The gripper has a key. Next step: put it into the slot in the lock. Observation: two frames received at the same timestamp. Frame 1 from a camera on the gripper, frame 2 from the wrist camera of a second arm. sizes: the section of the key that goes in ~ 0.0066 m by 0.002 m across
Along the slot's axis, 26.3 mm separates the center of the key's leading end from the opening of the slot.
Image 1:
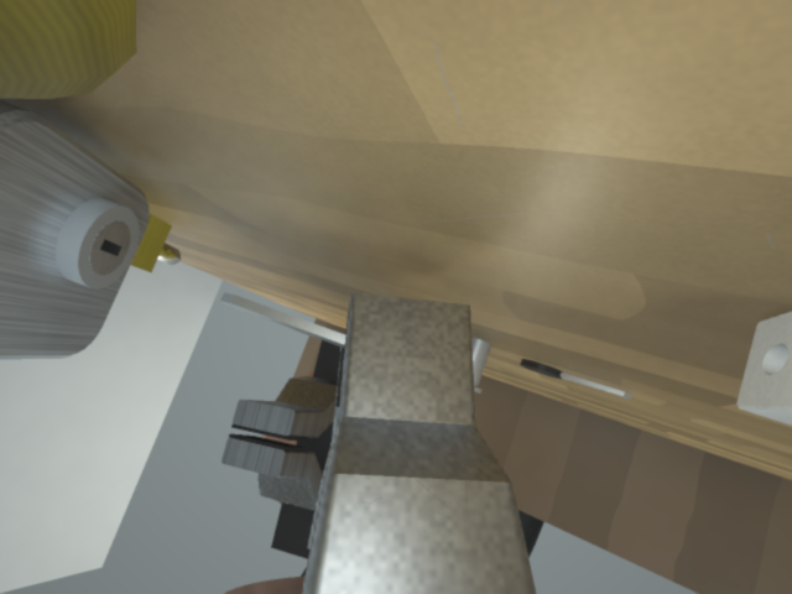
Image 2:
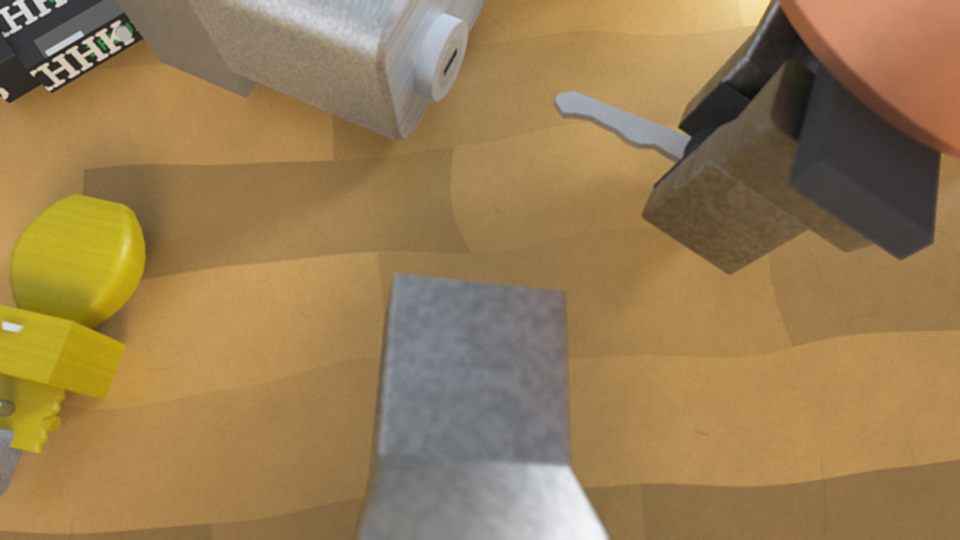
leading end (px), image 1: (223, 297)
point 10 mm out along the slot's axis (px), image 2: (489, 77)
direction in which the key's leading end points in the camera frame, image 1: [-0.94, -0.35, -0.04]
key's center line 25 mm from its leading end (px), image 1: (331, 336)
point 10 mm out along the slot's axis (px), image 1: (155, 264)
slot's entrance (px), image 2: (450, 61)
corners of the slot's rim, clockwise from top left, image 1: (104, 238), (122, 246), (117, 256), (99, 249)
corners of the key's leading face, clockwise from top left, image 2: (558, 93), (556, 99), (553, 105), (554, 100)

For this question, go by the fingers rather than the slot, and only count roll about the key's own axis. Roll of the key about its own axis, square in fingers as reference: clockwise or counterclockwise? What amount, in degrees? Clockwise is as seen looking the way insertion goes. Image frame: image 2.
counterclockwise, 10°

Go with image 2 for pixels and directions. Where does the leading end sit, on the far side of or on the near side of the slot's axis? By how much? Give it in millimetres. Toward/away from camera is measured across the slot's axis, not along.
near side, 1.6 mm
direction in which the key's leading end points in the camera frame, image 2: [-0.91, -0.40, 0.14]
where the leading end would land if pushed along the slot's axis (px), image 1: (107, 255)
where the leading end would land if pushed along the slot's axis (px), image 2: (449, 57)
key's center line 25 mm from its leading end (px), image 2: (661, 142)
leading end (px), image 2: (555, 99)

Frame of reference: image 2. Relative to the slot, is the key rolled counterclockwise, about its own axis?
no

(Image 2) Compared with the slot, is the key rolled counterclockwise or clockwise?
clockwise
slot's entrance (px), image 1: (111, 248)

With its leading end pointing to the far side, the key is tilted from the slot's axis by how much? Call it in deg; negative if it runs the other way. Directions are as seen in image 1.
0
